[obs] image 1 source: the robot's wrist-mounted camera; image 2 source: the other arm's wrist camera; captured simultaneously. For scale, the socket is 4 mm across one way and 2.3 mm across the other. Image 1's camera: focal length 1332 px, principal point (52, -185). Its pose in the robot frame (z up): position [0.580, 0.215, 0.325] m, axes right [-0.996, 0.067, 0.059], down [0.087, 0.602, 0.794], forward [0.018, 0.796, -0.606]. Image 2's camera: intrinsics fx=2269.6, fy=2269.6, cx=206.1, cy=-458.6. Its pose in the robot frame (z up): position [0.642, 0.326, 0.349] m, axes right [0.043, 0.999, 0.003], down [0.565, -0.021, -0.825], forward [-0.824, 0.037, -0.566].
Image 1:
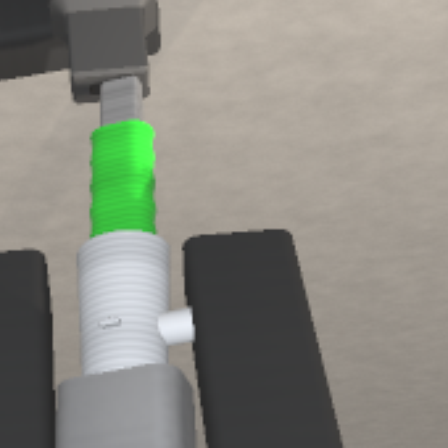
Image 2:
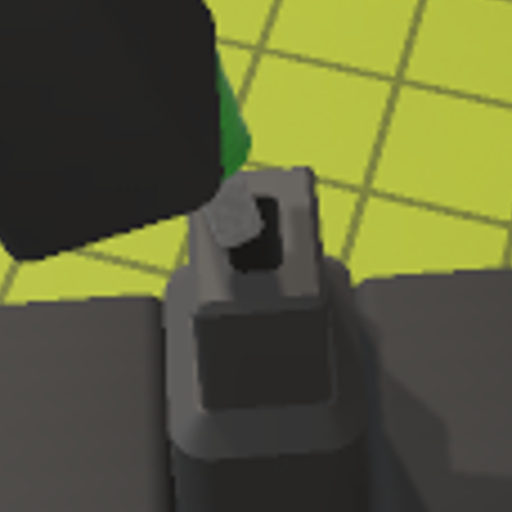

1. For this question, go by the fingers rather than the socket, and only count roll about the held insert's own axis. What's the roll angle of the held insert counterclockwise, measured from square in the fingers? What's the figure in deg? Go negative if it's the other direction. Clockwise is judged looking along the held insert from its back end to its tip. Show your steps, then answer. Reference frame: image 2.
Across its tip, its midline runs from (208, 220) to (251, 199)
Square in the fingers, that would run from (206, 214) to (252, 205)
So it's rolled about 18° counterclockwise
Answer: 18

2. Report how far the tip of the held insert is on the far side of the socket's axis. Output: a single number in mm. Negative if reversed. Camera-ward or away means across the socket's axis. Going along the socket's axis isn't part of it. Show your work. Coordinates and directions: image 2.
Image 2: tip at (229, 209), socket at (254, 233)
Image 1: tip at (121, 85), socket at (110, 88)
Let g be the gap along the axis, d the offset away from image 2's camera, and s the offset to the right in image 2
s ≈ -1.0 mm
In image 2 it looks 1.0 mm out along the axis: 0.62 g + 0.78 d + 0.01 s = 1.0
In image 1 it looks -0.2 mm out along the axis: 0.87 g + 0.49 s = -0.2
Solving: g = 0.3 mm, d = 1.0 mm
Answer: 1.0

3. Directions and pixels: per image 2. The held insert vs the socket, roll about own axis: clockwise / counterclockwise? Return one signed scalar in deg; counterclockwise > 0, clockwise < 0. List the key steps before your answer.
Across its tip, its midline runs from (208, 220) to (251, 199)
Matched to the socket, that would run from (206, 214) to (252, 205)
So it's rolled about 18° counterclockwise
Answer: 18

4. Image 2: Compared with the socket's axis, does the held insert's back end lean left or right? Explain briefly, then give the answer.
Tip at (229, 209)
10 mm back along its center line: (171, 68)
If it were straight, that would be at (216, 48)
The difference has a component of 45.9 px left
At about 24.67 px/mm, that's 45.9 / 24.67 = 1.9 mm
Its back end leans asin(1.9 / 10) = 11° that way, so its tip points right
Answer: left

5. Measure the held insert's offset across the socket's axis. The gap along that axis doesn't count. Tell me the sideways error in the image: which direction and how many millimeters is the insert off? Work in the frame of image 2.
Left, 1.0 mm

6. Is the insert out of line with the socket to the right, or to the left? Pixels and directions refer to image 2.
left
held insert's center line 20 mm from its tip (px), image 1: (123, 275)
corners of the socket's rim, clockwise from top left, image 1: (88, 83), (131, 80), (132, 92), (90, 96)
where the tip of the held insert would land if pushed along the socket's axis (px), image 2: (230, 215)
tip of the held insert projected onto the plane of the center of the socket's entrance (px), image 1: (121, 82)

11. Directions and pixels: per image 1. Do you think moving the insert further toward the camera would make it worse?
Yes

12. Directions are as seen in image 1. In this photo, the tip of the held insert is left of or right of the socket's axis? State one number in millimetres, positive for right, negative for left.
1.1

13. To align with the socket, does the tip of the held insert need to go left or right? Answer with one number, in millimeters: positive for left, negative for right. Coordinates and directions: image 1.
1.1
